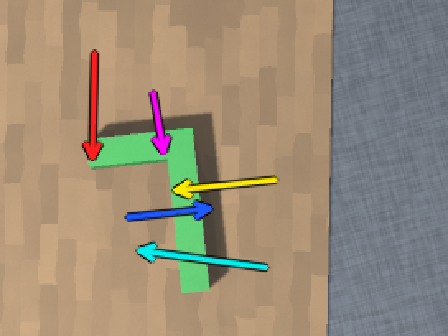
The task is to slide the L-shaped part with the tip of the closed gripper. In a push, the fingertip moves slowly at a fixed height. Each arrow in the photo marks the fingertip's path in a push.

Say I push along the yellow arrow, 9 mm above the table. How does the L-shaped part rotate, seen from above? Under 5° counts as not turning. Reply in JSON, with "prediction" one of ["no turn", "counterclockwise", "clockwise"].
{"prediction": "no turn"}
